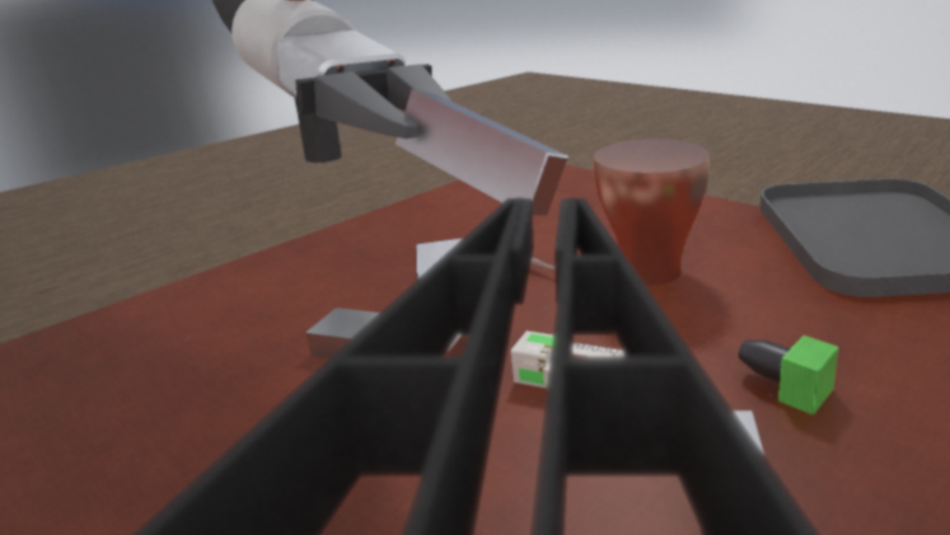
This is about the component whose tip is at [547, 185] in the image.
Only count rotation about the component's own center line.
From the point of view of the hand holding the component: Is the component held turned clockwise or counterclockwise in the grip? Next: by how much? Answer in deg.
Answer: Counterclockwise, 19.6°

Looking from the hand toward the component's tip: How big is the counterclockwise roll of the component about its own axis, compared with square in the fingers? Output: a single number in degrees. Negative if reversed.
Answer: 19.6

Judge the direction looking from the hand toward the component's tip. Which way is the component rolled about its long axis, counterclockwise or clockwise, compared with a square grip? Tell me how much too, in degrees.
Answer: Counterclockwise, 19.6°
